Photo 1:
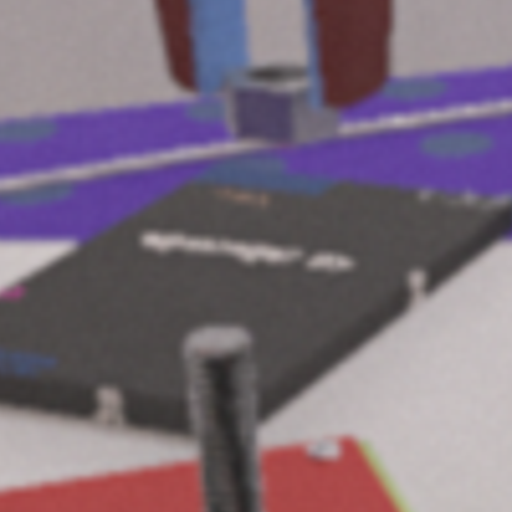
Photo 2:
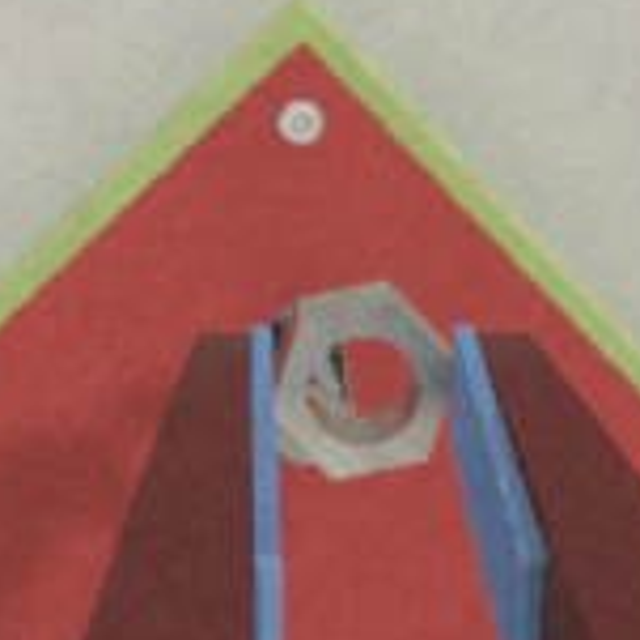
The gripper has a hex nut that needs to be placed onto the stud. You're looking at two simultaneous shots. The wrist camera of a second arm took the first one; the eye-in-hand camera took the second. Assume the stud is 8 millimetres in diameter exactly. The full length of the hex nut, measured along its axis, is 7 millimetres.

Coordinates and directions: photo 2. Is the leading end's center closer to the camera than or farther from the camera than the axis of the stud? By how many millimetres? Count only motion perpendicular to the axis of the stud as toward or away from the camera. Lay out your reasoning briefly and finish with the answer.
Photo 2: leading end at [357, 364], stud at [311, 427]
Photo 1: leading end at [282, 129], stud at [217, 337]
Let g be the gap along the axis, d the offset away from photo 2's camera, and s the offset to the right in photo 2
s ≈ 4.5 mm
In photo 2 it looks -4.6 mm out along the axis: 0.35 g + 0.94 d - 0.03 s = -4.6
In photo 1 it looks 24.2 mm out along the axis: 0.93 g - 0.32 d - 0.17 s = 24.2
Solving: g = 22.3 mm, d = -13.1 mm
Answer: closer, 13.1 mm
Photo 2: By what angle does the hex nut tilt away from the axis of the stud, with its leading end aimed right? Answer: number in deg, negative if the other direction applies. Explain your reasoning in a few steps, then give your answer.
Leading end at [357, 364]
10 mm back along its center line: [367, 405]
If it were straight, that would be at [364, 408]
The difference has a component of 3.0 px right
At about 13.33 px/mm, that's 3.0 / 13.33 = 0.2 mm
Its rear end leans asin(0.2 / 10) = 1° that way, so its leading end points left
Answer: -1
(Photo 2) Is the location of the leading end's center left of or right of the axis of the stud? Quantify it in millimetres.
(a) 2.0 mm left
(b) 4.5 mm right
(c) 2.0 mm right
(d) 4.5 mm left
b
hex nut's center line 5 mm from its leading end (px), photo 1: [280, 88]
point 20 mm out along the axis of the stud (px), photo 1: [202, 178]
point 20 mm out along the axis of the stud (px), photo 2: [318, 514]
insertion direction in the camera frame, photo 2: [0.00, -0.23, 0.97]
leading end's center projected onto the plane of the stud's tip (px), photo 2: [345, 283]
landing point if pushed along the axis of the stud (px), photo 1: [296, 303]
